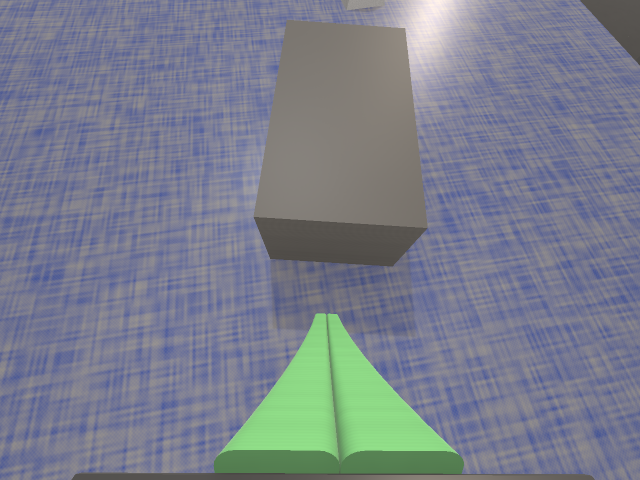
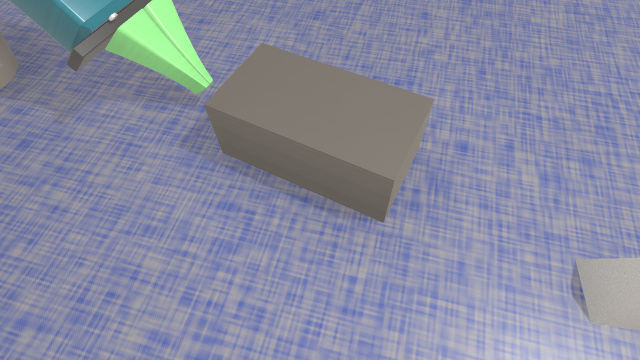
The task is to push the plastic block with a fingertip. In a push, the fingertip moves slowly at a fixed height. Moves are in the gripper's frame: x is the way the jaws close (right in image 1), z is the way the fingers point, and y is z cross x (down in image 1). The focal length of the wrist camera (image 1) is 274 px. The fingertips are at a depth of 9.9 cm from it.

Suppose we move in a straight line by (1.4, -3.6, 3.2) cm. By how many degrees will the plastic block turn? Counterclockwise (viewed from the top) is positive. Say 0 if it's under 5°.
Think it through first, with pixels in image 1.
The push goes from (325, 330) to (358, 214).
In image 1, it goes mostly up.
The center of mass is at (338, 141). Projected to the push's height, it's at (337, 150).
The push's line passes right of the center of mass.
Pushing up, right of the center of mass, turns it counterclockwise.
Answer: 7
